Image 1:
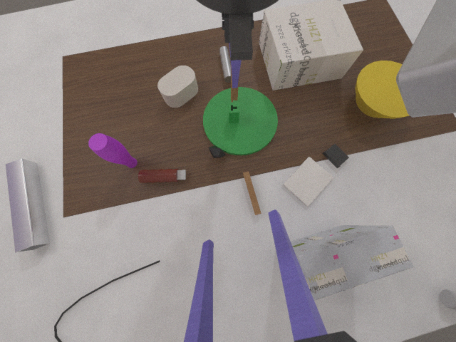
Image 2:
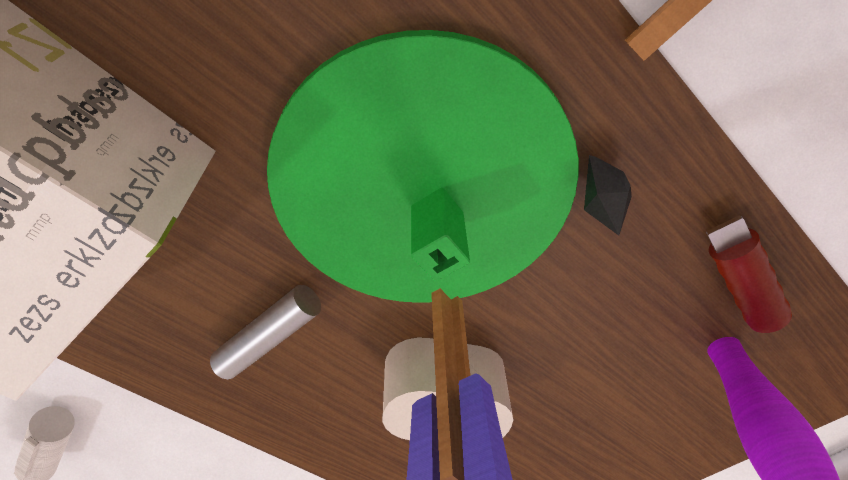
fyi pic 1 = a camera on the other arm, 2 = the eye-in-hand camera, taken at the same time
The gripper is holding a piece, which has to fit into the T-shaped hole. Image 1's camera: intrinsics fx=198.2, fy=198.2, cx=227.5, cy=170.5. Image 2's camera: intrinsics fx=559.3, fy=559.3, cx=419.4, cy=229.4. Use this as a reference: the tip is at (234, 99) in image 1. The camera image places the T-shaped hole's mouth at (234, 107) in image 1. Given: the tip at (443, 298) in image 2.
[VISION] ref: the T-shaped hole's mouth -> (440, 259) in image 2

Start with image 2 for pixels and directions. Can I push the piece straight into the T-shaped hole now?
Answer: Yes. It's lined up and straight, so guide it straight in.
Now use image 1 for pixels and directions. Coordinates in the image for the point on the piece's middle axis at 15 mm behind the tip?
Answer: (234, 90)
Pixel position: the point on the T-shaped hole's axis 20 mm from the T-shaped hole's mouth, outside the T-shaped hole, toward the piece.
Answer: (234, 97)
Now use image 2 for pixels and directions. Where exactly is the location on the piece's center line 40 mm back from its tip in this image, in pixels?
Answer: (453, 432)
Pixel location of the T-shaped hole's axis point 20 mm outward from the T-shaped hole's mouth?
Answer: (444, 308)
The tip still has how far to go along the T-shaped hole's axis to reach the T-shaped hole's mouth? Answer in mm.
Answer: 16.2 mm
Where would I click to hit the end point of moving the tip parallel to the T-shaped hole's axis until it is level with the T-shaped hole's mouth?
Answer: (440, 259)
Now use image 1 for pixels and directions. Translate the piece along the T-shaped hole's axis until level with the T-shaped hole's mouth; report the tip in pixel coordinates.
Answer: (234, 107)
